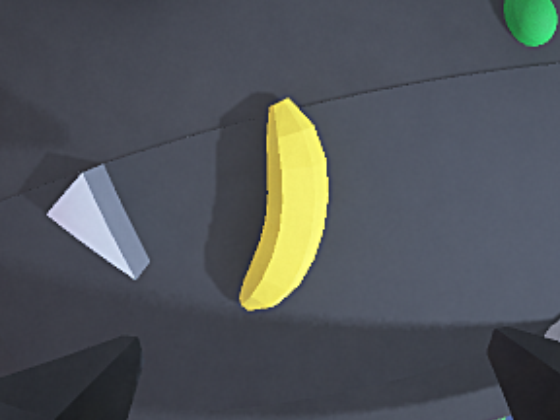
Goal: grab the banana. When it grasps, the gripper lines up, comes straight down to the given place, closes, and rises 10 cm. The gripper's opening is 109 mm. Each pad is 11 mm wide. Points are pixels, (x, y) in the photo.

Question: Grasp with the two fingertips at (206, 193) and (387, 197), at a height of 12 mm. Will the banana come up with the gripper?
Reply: Yes
